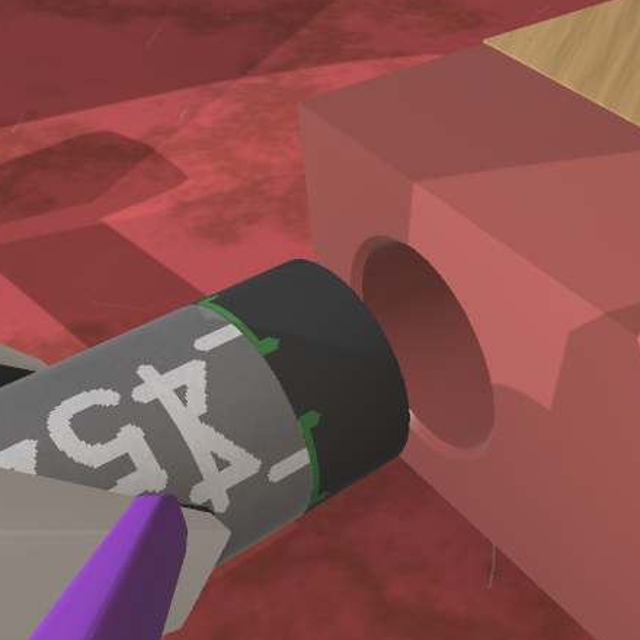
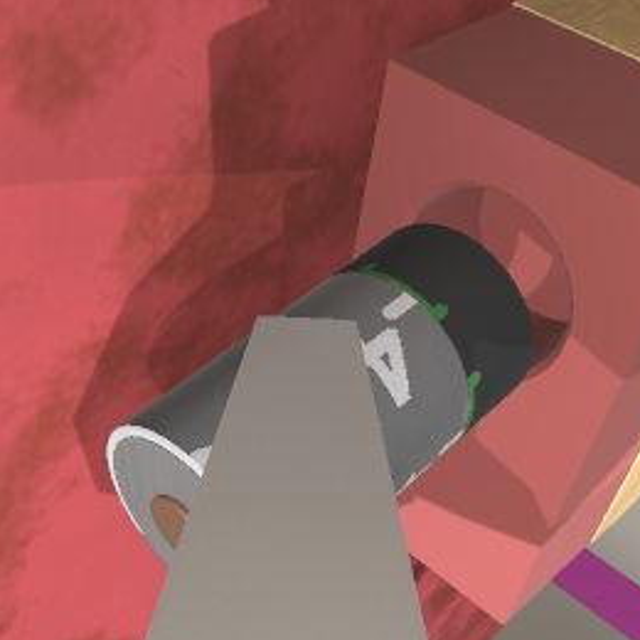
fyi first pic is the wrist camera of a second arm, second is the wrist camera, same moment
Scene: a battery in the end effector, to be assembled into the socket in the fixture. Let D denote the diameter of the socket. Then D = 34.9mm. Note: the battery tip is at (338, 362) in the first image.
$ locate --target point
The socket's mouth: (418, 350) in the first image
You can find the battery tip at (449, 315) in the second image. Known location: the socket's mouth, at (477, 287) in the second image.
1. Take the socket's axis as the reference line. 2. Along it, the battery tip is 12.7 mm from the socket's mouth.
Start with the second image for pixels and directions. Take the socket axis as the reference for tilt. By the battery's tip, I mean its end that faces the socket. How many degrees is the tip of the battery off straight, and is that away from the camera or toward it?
4°, toward the camera
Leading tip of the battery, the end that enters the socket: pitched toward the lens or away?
Toward the lens
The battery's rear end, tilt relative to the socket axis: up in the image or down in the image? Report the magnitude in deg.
4 degrees down
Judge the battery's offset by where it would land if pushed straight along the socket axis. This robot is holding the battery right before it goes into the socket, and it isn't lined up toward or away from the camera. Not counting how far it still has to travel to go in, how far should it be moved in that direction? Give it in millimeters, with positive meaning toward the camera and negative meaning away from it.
-3 mm
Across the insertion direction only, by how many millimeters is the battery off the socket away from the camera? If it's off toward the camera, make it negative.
-3 mm
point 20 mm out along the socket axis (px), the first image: (304, 404)
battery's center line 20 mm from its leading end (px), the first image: (220, 423)
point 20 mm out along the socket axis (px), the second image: (406, 334)
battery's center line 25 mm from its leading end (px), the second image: (351, 392)
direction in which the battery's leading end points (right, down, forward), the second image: [0.69, -0.57, 0.44]
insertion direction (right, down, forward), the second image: [0.70, -0.50, 0.50]
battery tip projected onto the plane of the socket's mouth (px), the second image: (493, 285)
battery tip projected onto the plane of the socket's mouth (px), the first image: (409, 329)
